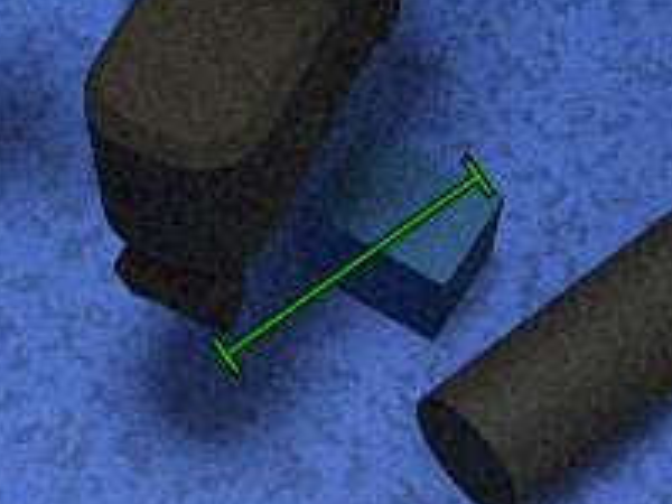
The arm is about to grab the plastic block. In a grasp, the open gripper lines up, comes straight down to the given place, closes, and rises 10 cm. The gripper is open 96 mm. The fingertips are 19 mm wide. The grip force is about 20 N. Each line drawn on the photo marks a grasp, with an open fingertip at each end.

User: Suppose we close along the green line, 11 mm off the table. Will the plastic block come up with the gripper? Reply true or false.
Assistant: true
